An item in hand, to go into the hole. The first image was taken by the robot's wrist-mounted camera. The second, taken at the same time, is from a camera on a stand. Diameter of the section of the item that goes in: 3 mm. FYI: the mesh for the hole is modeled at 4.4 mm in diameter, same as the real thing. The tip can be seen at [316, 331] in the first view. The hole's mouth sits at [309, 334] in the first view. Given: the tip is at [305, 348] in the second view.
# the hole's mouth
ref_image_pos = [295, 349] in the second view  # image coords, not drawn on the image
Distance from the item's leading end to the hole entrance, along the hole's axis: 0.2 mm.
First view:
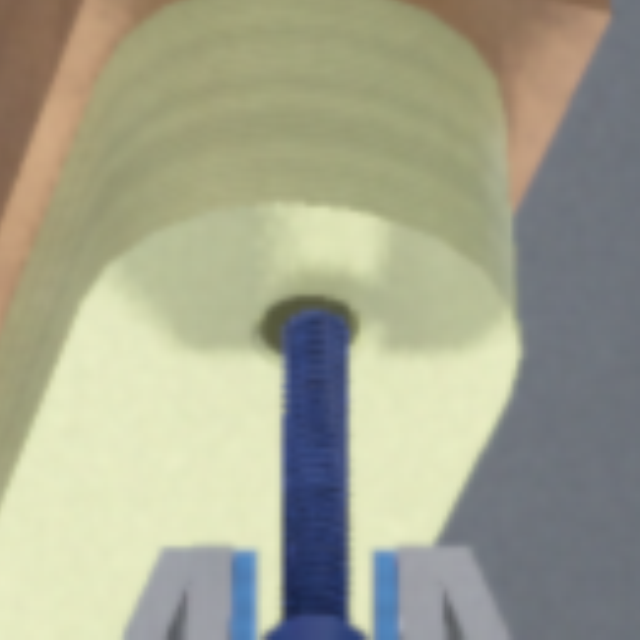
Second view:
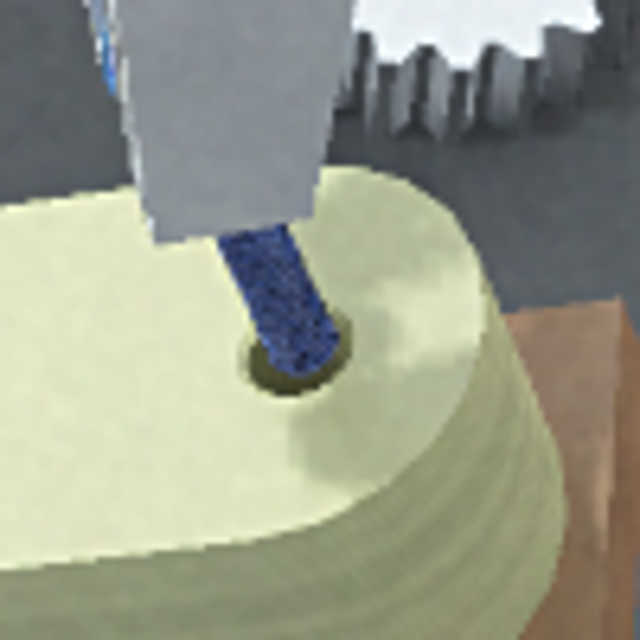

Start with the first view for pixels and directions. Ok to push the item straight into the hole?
Yes. It's lined up and straight, so guide it straight in.
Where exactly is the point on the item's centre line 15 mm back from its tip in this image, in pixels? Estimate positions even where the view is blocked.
[315, 622]
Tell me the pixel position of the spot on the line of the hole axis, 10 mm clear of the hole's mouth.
[308, 522]
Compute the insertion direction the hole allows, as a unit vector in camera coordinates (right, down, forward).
[0.00, -0.57, 0.82]
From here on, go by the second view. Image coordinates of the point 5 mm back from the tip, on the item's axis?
[269, 273]
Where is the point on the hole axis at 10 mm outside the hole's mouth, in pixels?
[225, 197]
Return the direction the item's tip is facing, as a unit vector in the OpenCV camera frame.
[0.36, 0.53, 0.77]
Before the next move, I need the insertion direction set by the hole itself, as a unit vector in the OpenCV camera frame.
[0.35, 0.53, 0.77]
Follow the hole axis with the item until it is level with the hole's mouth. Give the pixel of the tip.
[306, 351]
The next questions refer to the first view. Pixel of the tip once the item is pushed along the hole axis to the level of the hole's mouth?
[316, 328]
